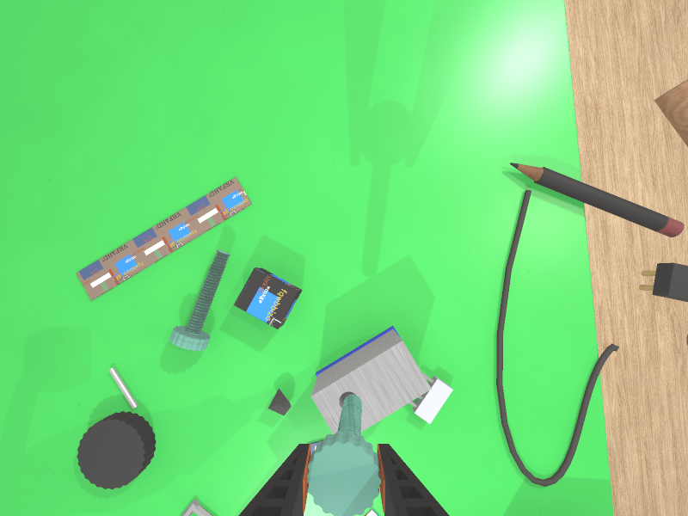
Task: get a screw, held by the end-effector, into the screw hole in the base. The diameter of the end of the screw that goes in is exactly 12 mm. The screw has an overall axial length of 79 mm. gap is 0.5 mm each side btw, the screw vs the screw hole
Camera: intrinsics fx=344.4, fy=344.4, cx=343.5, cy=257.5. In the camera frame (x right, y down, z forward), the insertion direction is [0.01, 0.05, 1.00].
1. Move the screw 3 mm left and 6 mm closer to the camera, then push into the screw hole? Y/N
No. That move goes the wrong way. Swing the screw's back end 3° right, pivoting on its tip. Move the screw 3 mm left and 6 mm farther from the camera. Then push it straight in.
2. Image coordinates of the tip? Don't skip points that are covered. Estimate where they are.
(352, 403)
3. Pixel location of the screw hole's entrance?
(348, 401)
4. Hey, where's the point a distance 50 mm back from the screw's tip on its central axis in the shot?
(347, 443)
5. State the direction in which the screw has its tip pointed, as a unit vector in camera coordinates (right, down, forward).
[0.07, 0.05, 1.00]
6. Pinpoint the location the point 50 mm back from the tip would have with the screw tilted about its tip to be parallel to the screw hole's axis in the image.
(353, 443)
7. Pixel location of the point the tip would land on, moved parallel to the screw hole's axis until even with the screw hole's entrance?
(352, 392)
